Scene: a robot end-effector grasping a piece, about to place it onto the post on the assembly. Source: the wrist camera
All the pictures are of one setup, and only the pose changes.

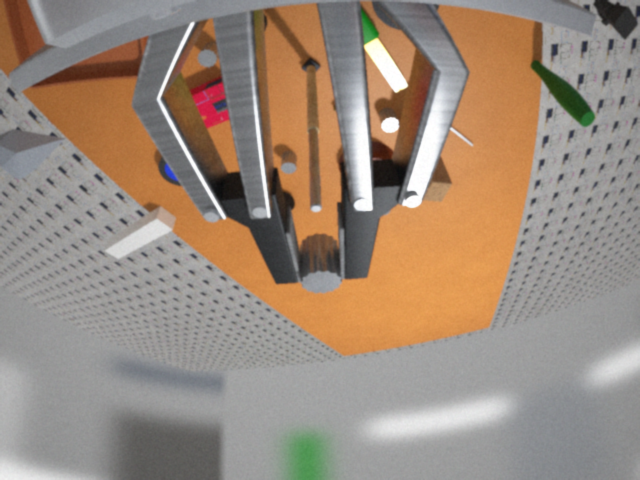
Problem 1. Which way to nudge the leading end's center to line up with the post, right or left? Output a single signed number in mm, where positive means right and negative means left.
-0.7
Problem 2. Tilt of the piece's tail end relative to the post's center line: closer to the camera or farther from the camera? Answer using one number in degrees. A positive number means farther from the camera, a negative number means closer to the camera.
-6
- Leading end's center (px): [318, 245]

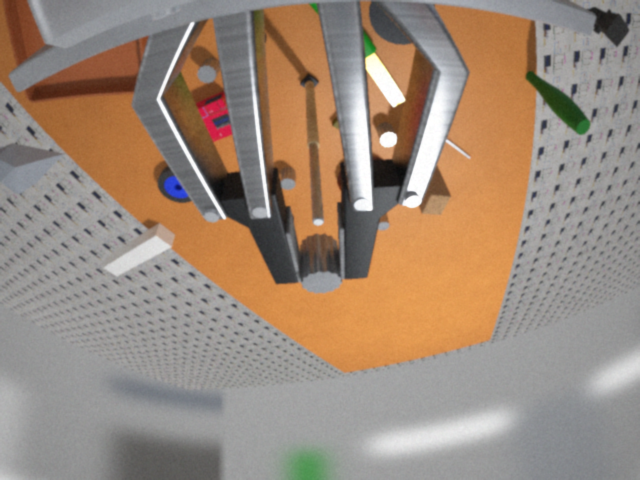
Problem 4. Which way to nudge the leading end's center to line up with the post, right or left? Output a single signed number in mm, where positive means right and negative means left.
0.4
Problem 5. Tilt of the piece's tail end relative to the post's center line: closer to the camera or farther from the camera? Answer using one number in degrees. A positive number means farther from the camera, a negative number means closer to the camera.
-2
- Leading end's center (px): [318, 245]

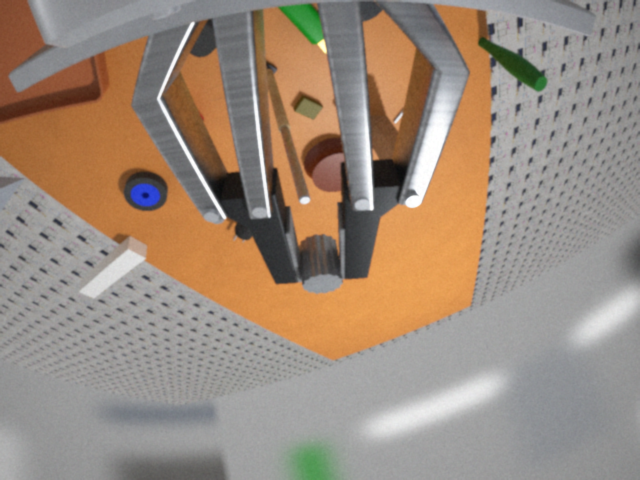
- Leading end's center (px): [317, 245]

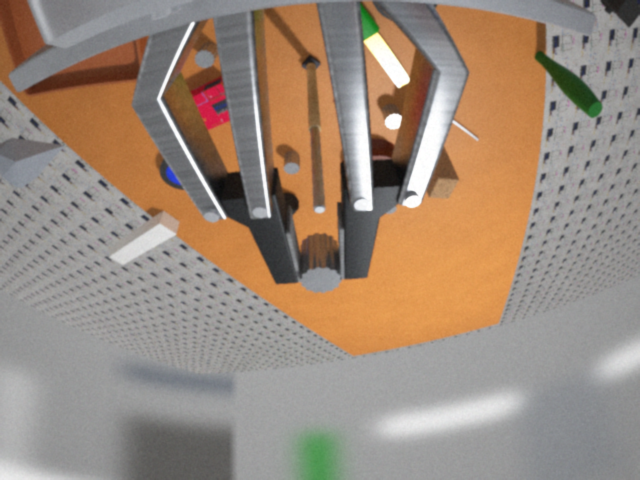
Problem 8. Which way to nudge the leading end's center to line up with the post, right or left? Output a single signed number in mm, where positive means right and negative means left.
1.0
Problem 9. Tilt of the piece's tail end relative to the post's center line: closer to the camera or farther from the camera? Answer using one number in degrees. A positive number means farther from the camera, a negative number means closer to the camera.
-11
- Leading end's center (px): [319, 246]

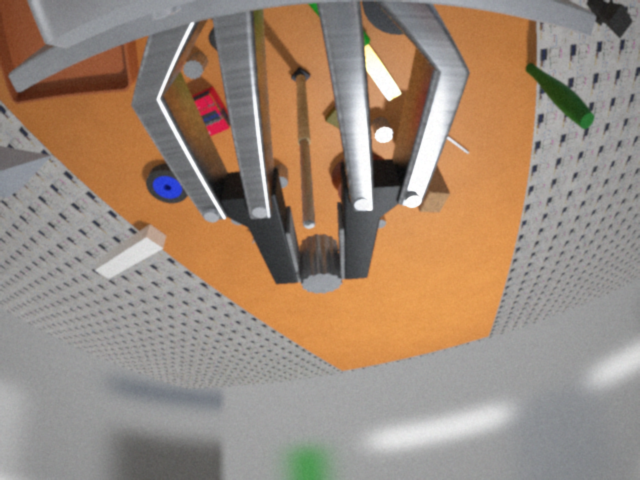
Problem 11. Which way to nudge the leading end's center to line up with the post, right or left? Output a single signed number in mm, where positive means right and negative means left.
-3.5
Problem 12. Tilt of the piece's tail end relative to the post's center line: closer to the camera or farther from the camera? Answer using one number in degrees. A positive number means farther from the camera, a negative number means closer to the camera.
0
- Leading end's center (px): [318, 245]

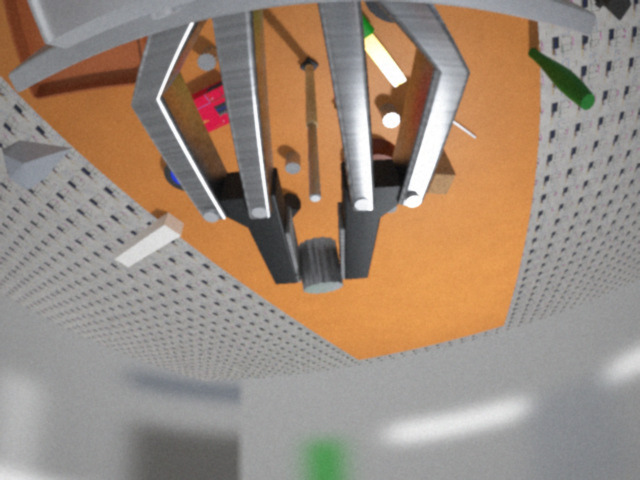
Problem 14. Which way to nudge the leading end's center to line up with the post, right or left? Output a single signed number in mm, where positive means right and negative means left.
0.2
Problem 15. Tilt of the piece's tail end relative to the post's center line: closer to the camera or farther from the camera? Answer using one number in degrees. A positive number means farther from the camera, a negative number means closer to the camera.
12
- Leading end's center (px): [316, 245]

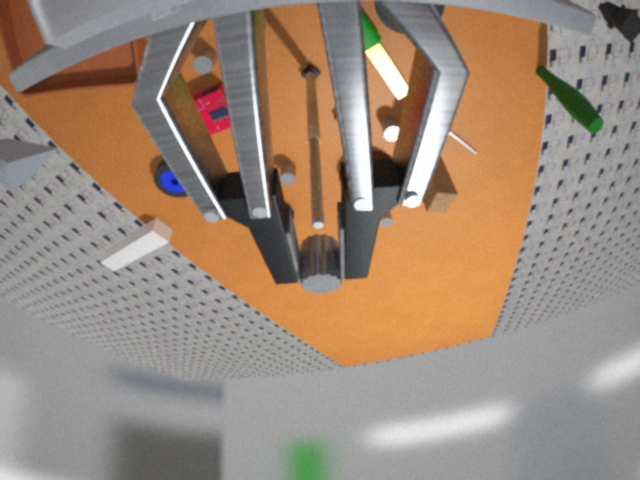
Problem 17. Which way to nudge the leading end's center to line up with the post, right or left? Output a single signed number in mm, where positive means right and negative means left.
0.0
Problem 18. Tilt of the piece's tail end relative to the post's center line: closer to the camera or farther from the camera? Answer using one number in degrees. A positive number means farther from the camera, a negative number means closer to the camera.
0
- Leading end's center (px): [319, 245]

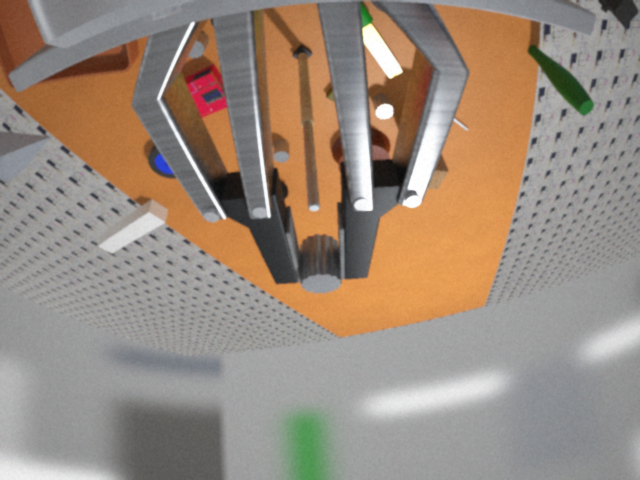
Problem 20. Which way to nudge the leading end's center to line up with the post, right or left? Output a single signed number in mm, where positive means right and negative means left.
-1.0
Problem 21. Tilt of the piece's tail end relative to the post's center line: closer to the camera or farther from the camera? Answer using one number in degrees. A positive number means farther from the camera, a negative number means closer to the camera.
-5
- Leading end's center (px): [319, 245]
